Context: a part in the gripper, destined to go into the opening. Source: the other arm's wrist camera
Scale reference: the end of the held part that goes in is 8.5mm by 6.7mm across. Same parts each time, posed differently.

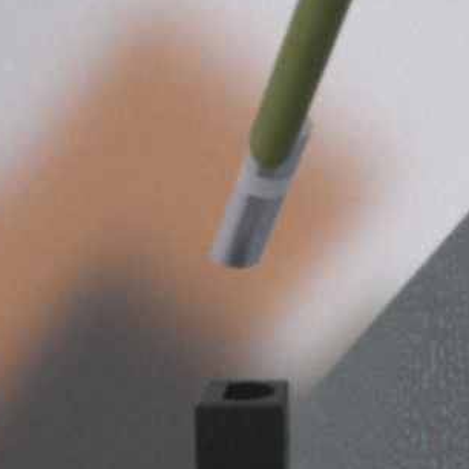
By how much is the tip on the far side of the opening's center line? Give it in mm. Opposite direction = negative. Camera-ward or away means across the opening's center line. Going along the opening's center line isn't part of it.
0
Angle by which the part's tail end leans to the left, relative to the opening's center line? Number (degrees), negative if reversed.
-17.0

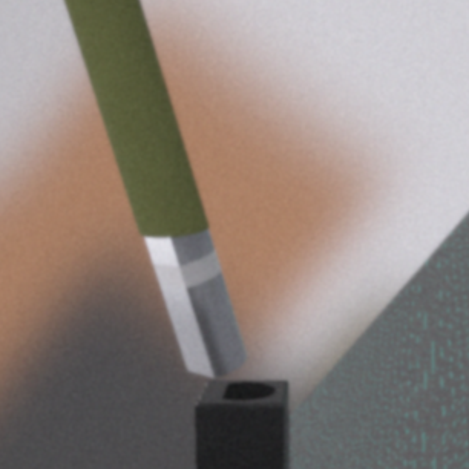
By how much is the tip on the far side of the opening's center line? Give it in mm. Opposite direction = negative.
-8
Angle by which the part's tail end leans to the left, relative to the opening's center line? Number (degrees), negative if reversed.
15.5

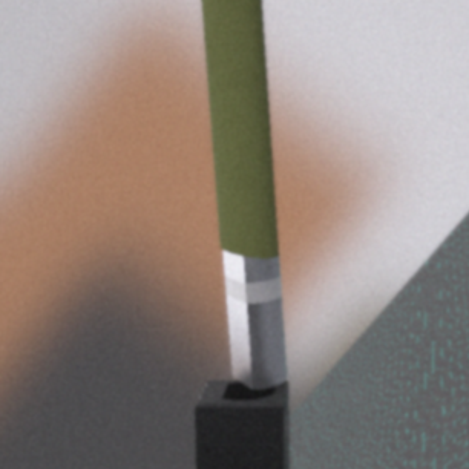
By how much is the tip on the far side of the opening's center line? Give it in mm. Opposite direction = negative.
4
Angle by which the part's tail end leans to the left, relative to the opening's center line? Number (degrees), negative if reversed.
3.3
